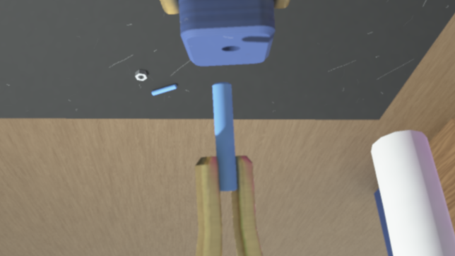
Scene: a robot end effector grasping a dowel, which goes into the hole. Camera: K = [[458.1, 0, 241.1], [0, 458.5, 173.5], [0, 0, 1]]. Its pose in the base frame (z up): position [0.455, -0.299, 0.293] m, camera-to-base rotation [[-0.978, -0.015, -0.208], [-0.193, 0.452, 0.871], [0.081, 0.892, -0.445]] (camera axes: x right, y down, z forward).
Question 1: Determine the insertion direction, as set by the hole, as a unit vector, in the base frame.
[0.07, -0.43, -0.90]

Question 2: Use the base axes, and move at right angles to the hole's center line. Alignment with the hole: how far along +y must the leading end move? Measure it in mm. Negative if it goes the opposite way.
8.4

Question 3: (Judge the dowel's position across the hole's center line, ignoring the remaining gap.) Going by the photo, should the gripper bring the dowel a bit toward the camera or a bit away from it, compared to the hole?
A bit away from the camera, 10.2 mm.

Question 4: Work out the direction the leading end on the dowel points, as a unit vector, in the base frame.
[0.07, -0.43, -0.90]

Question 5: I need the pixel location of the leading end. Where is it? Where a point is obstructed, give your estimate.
[221, 83]

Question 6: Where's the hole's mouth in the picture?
[230, 48]

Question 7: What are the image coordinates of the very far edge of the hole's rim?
[231, 51]

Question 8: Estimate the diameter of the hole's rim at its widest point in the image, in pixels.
19

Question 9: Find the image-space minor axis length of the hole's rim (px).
5

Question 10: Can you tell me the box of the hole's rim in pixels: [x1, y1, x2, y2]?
[221, 46, 240, 51]

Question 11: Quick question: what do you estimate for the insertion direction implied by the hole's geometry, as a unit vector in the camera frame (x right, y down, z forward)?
[-0.06, -1.00, 0.01]

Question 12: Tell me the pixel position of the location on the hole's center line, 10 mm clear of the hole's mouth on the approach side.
[233, 85]

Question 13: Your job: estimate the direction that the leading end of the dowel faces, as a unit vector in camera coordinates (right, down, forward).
[-0.06, -1.00, 0.01]

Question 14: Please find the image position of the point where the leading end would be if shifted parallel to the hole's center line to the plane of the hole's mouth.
[219, 37]

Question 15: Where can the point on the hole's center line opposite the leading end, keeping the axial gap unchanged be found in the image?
[233, 90]
